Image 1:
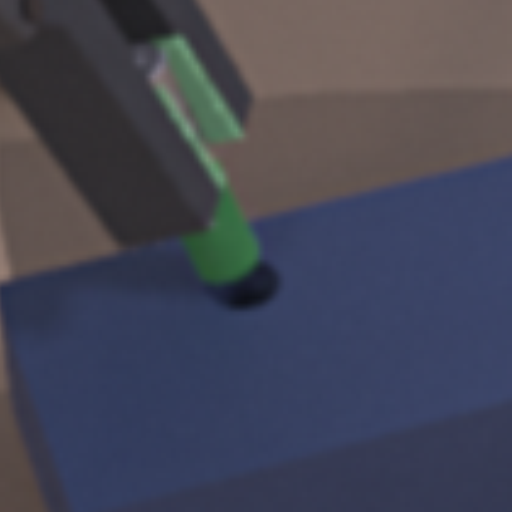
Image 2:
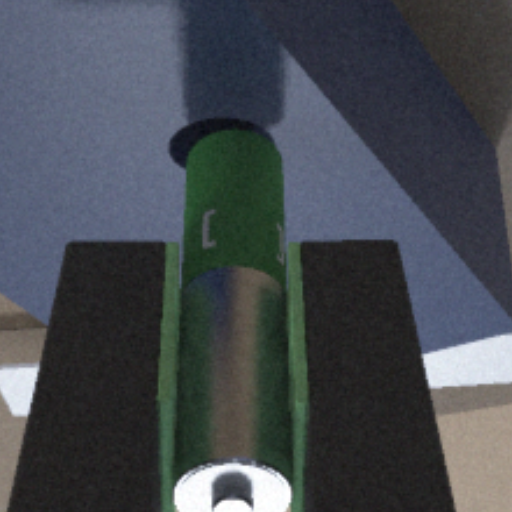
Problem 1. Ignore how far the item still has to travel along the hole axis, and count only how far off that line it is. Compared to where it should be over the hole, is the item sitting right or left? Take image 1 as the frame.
left
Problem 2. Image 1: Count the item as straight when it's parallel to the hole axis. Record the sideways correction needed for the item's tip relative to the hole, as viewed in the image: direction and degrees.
Left, 15°
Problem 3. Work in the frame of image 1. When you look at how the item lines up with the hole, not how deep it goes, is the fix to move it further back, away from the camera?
No
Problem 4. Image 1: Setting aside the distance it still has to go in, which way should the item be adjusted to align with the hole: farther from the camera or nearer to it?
Nearer
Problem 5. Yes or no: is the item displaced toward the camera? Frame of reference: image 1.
No
